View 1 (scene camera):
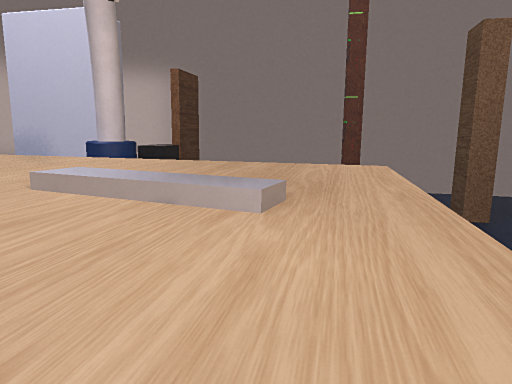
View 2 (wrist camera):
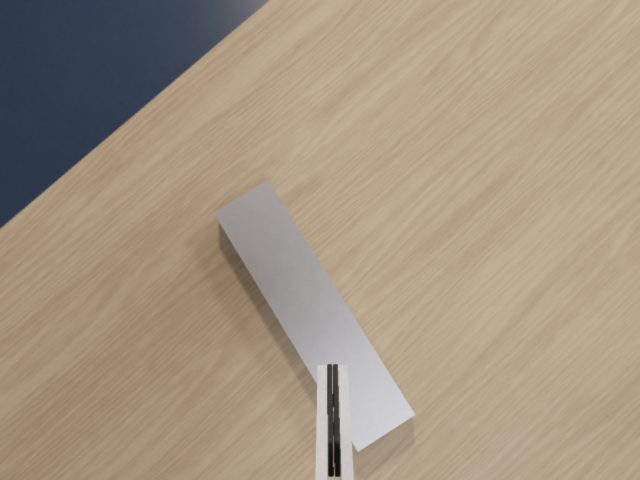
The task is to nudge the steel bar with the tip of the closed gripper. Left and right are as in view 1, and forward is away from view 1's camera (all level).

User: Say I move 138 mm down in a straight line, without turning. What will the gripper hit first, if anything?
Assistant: The steel bar
